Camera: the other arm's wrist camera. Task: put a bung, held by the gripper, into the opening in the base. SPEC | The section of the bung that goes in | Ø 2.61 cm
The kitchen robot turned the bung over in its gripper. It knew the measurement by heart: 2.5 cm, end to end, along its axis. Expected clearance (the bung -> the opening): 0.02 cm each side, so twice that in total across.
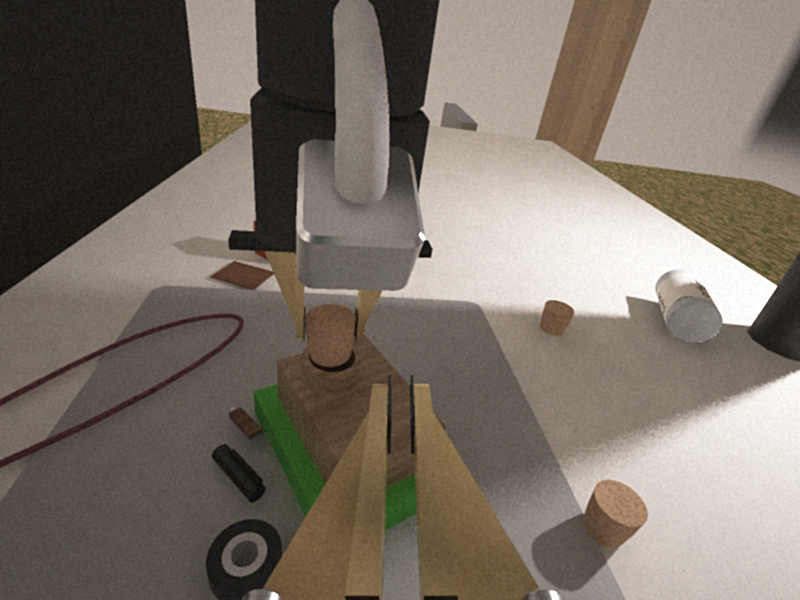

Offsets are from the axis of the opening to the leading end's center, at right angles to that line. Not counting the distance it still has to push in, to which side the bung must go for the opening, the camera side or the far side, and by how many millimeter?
To the camera side, 2.0 mm.

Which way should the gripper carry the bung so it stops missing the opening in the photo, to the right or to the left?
It should carry it to the right.

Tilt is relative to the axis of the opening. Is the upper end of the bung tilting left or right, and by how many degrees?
Left, 3 degrees

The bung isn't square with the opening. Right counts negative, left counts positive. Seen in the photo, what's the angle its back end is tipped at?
3°
